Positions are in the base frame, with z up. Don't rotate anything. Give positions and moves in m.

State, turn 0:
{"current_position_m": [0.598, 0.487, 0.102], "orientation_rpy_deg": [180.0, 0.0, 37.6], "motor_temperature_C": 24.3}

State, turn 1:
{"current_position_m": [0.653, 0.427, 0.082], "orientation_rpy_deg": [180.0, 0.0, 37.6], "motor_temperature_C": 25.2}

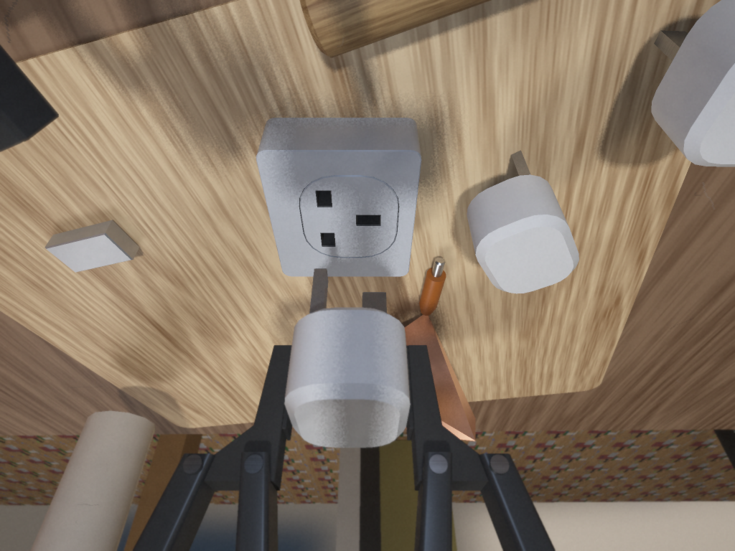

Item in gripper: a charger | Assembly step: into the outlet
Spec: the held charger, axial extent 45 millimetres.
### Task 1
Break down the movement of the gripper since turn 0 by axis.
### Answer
[0.055, -0.060, -0.020]

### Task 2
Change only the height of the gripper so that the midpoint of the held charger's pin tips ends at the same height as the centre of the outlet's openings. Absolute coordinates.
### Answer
[0.653, 0.427, 0.043]
